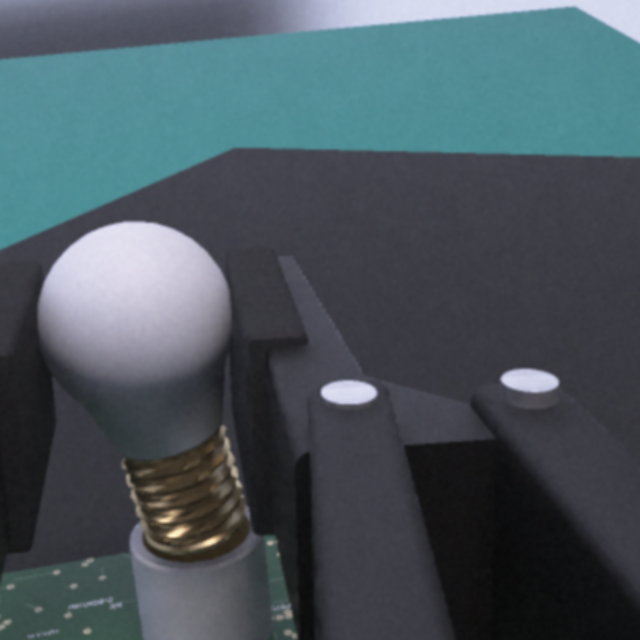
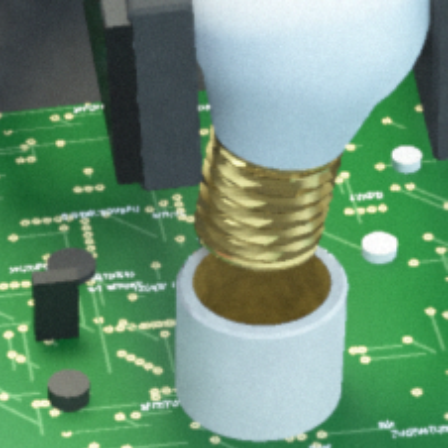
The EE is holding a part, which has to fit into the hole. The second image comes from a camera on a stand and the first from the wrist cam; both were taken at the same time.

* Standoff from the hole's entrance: 0.003 m
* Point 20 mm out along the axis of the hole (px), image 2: (267, 131)

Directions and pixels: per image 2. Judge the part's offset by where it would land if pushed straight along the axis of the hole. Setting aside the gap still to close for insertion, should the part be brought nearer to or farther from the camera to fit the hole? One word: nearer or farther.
nearer
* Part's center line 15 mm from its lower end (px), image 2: (281, 120)
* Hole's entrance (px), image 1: (196, 530)
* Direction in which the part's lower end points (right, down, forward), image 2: [-0.02, 0.72, 0.69]
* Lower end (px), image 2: (255, 233)
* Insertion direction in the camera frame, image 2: [0.12, 0.72, 0.68]

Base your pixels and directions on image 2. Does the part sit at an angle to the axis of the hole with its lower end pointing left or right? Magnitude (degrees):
Left, 8 degrees

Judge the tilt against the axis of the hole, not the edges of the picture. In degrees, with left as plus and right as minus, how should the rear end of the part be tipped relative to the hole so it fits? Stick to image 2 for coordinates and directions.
+8°

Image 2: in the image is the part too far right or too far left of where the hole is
too far left
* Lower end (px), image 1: (196, 524)
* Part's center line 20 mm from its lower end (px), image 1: (155, 387)
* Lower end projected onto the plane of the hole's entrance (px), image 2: (254, 257)
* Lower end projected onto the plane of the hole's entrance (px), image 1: (199, 547)
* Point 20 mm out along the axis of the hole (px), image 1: (178, 394)
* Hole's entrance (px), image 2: (261, 281)
